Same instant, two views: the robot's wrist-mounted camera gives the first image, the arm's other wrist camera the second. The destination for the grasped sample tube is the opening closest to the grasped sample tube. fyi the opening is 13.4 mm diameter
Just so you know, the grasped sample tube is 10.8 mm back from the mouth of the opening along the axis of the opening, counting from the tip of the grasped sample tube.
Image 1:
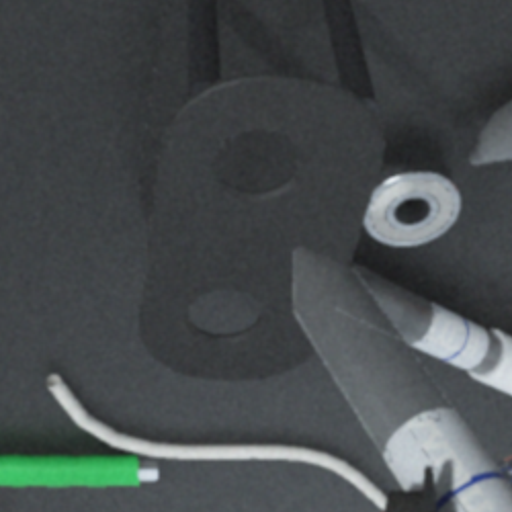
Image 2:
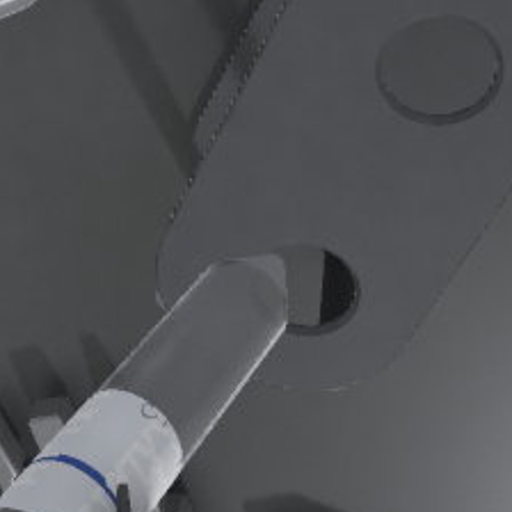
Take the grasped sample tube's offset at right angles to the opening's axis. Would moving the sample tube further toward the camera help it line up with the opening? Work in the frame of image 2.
No

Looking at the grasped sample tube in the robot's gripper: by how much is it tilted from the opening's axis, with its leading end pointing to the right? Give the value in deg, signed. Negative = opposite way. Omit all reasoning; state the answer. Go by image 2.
17

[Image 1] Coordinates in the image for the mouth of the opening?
(257, 165)

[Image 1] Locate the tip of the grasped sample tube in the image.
(300, 253)

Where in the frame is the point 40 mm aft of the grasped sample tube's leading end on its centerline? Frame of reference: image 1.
(425, 442)

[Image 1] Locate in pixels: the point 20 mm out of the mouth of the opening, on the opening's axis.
(269, 258)

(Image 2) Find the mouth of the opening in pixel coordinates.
(303, 289)

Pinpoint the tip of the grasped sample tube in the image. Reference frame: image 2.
(273, 264)

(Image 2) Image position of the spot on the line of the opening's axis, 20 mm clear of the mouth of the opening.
(294, 378)

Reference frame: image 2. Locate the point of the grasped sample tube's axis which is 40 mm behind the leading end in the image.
(126, 444)

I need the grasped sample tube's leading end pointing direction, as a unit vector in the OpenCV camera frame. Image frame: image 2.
[0.55, -0.33, 0.77]

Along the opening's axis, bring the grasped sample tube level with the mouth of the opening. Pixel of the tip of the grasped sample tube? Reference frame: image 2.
(280, 222)

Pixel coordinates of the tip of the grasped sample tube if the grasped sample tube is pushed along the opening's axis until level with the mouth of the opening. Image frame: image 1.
(293, 205)

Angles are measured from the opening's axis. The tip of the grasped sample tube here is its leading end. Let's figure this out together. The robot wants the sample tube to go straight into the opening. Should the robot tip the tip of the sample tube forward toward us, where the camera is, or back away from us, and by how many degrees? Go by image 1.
Forward toward us, 2 degrees.

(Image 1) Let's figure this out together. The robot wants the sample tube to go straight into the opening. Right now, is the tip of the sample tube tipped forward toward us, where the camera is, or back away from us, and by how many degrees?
Back away from us, 2 degrees.
